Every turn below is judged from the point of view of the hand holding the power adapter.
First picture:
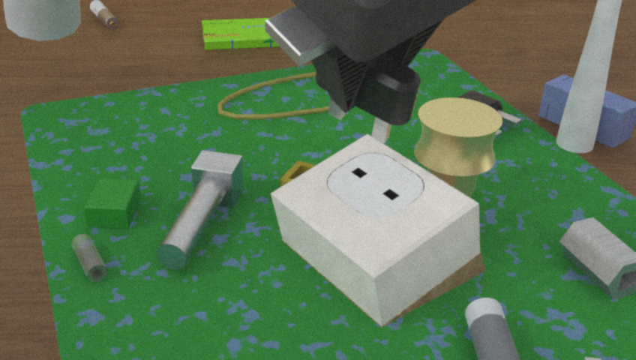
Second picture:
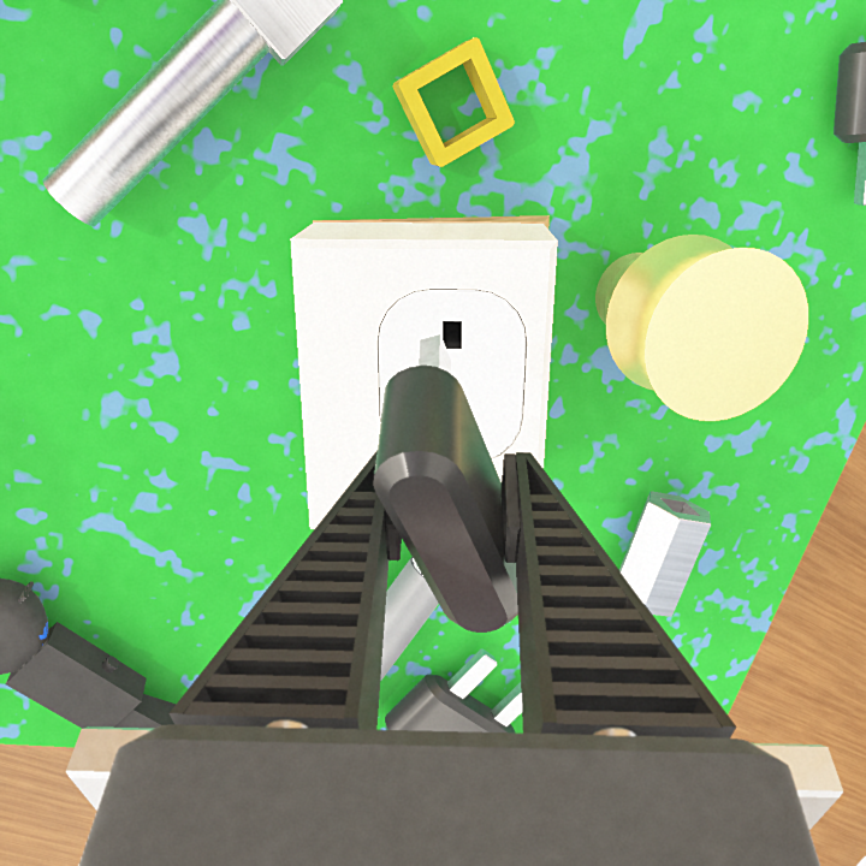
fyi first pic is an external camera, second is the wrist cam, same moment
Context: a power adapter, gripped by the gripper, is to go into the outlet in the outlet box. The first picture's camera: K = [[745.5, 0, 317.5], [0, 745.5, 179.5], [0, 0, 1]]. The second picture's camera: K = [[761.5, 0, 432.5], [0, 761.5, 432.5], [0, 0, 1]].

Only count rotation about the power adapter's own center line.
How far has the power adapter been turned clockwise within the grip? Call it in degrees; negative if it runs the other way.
-19
